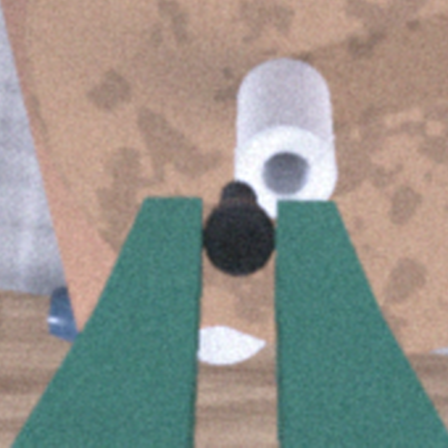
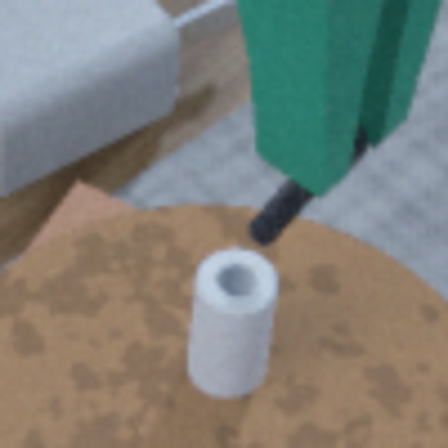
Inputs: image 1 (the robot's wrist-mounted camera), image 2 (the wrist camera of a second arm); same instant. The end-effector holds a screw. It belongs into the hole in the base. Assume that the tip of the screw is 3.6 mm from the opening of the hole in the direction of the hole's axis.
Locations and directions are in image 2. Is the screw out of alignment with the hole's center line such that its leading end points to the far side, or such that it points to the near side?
Far side

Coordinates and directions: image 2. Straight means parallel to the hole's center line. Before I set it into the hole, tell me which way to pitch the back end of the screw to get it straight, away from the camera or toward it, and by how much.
Away from the camera by 12°

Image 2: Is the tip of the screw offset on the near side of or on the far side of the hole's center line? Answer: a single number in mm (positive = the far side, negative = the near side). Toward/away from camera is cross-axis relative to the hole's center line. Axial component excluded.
+3.2

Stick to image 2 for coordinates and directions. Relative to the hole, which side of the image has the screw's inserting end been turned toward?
Left
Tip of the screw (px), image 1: (238, 199)
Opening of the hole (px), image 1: (285, 175)
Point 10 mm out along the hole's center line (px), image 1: (287, 238)
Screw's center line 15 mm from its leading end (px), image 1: (239, 226)
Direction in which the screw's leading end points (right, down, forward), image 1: [0.02, 0.11, 0.99]
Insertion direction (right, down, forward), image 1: [0.04, -0.24, 0.97]
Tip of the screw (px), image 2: (262, 232)
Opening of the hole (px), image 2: (237, 279)
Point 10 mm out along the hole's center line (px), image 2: (245, 213)
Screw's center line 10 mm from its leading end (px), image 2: (299, 189)
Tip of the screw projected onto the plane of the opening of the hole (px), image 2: (258, 255)
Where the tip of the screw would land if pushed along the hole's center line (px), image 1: (239, 177)
